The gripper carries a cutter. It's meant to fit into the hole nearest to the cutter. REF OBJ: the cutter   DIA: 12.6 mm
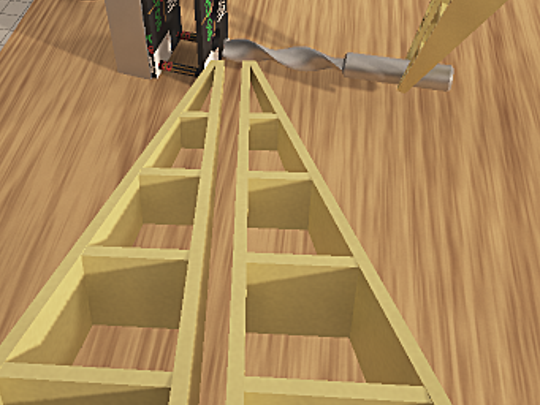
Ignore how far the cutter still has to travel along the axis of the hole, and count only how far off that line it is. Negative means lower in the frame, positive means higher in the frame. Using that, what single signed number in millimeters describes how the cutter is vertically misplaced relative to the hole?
-3.5 mm
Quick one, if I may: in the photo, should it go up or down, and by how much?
Up, 3.5 mm
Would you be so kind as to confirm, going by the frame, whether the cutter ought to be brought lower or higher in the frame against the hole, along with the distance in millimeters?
Higher, 3.5 mm
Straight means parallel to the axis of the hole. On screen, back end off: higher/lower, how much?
Higher, 4°
